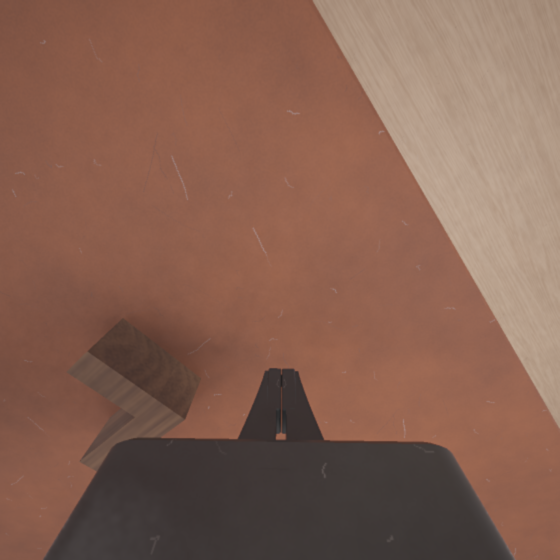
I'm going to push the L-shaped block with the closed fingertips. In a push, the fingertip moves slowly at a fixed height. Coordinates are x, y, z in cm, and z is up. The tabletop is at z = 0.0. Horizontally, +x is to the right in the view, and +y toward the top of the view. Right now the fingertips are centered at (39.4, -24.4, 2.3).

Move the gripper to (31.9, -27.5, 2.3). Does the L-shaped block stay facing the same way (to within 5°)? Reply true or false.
false

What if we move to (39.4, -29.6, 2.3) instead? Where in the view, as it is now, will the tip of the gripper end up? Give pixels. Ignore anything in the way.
(281, 447)

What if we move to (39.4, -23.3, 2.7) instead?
(280, 369)
